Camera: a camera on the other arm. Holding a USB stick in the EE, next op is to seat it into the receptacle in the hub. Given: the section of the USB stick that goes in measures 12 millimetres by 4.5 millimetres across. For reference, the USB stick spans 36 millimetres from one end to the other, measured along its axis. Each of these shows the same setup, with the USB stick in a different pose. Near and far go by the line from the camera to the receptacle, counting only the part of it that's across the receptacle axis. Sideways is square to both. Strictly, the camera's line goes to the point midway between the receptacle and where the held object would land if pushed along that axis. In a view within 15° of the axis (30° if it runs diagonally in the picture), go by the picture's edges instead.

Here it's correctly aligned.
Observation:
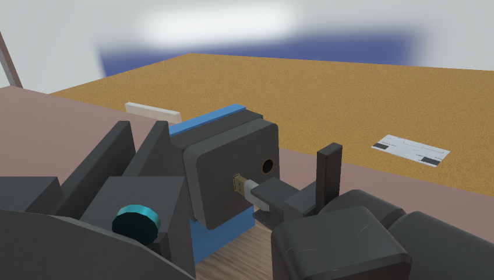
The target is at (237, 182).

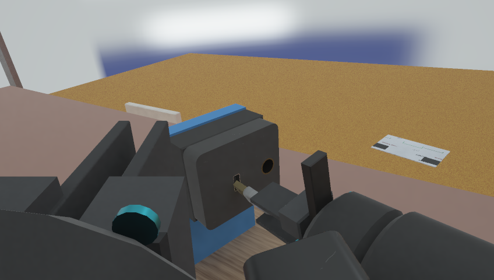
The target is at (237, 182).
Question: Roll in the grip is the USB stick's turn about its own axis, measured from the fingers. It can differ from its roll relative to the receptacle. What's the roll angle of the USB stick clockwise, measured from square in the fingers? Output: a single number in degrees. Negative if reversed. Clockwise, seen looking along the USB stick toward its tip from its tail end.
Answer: -20
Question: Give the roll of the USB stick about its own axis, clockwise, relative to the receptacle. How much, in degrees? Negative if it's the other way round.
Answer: -28
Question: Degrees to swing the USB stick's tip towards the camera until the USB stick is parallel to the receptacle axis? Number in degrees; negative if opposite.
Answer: -4
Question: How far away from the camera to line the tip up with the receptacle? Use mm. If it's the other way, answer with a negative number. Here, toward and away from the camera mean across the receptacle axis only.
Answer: -2
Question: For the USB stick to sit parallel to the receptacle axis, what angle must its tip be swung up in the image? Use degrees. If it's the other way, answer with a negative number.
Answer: -1
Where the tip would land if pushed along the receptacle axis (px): (237, 186)
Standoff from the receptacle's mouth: 1 mm

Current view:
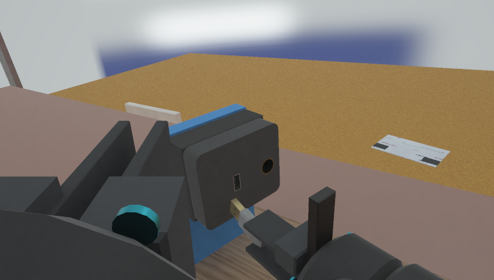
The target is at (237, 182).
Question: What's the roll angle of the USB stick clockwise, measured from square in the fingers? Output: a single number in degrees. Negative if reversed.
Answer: 1
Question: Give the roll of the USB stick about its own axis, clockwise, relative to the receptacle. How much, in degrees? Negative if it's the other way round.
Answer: 1
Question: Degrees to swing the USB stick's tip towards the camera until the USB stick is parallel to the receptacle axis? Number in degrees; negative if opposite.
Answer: -9
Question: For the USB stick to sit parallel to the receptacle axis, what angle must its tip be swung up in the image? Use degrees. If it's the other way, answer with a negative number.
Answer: -12
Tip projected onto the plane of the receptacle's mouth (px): (226, 200)
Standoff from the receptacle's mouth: 8 mm

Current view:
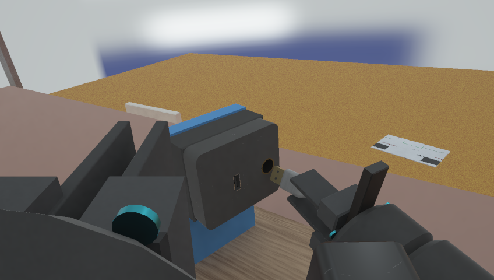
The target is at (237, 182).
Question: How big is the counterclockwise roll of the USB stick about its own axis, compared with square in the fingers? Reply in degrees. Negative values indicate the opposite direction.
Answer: -30
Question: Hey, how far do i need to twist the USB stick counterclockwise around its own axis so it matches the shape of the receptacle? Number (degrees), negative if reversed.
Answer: 29
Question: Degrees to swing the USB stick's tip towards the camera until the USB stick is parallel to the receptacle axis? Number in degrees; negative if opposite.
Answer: 1
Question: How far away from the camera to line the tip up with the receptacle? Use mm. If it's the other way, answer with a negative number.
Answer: -27
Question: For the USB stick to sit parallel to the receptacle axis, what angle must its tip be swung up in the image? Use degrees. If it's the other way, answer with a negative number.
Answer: 0
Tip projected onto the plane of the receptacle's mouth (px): (269, 170)
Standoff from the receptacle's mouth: 4 mm

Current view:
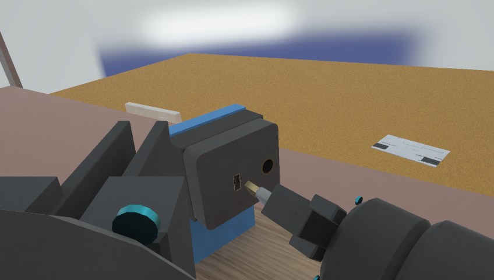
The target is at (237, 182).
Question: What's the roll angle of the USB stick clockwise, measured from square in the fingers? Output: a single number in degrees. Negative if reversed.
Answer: 17
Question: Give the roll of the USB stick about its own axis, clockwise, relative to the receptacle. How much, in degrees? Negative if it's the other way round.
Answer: -27
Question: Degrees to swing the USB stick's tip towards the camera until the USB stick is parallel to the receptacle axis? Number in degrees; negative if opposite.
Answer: -5
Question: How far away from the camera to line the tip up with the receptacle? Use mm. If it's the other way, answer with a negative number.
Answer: -1
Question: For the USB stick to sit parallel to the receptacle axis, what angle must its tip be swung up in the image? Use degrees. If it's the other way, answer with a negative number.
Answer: -1
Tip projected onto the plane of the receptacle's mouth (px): (238, 180)
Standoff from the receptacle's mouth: 12 mm
